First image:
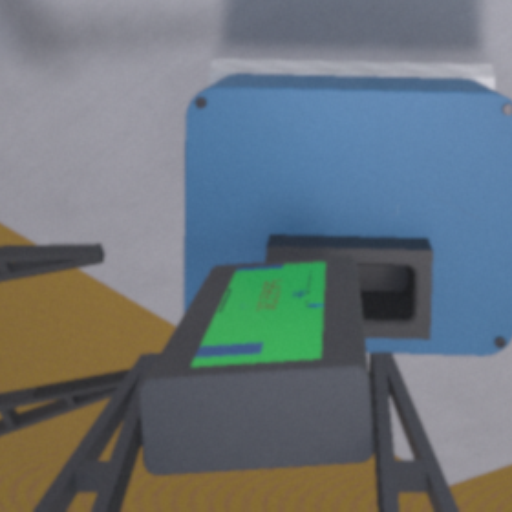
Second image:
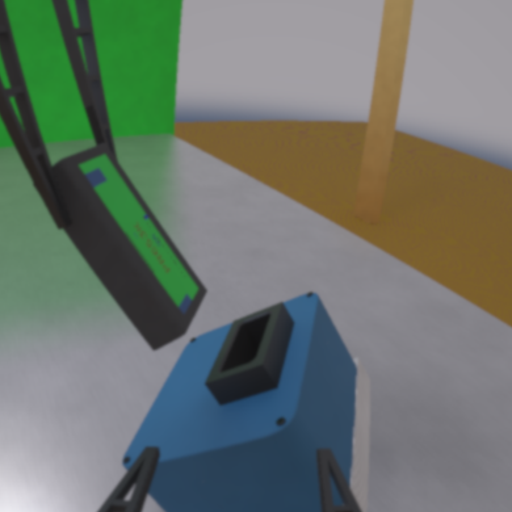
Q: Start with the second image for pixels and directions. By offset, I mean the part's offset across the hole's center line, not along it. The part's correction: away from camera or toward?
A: Away from the camera.
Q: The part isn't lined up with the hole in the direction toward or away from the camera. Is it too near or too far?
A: Too near
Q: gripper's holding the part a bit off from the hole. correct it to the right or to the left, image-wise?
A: to the right
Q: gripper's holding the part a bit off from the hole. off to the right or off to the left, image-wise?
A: to the left
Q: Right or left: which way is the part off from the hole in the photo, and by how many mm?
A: Left, 19.0 mm
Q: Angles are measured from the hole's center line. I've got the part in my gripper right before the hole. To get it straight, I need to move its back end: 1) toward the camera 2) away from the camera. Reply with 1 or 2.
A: 1
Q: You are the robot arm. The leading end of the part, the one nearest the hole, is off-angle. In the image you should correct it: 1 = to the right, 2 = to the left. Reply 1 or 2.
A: 2
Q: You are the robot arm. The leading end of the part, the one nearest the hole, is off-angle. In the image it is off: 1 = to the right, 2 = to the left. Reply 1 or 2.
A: 1
